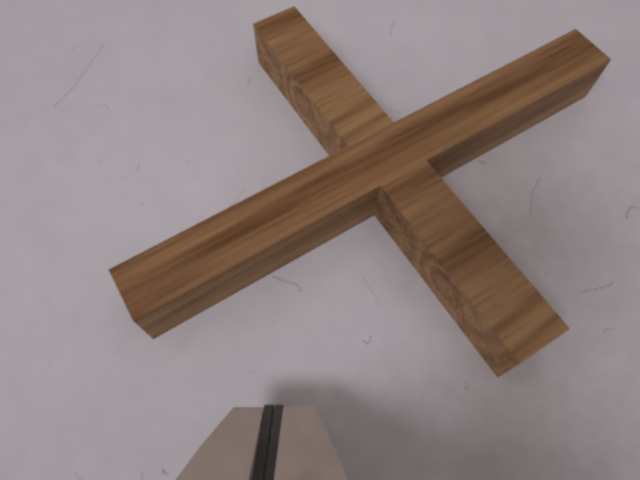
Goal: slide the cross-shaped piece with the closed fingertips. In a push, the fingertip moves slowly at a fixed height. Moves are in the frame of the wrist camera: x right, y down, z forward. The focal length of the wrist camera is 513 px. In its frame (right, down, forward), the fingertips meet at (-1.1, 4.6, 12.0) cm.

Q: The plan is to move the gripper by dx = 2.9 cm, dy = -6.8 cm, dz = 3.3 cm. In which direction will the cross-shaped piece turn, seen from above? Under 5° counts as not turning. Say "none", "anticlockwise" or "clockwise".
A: none

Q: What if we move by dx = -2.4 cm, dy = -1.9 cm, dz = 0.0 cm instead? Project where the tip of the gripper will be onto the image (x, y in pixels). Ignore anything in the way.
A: (171, 355)
